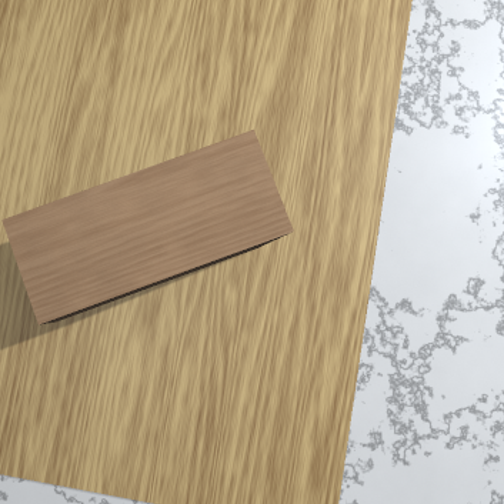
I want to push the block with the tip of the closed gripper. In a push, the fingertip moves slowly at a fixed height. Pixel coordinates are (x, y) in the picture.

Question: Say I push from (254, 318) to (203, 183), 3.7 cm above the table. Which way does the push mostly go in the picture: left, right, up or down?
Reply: up

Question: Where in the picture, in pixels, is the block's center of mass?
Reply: (144, 235)

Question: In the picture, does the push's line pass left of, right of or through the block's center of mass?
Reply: Right of it

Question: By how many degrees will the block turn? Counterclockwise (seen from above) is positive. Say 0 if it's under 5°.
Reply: 35
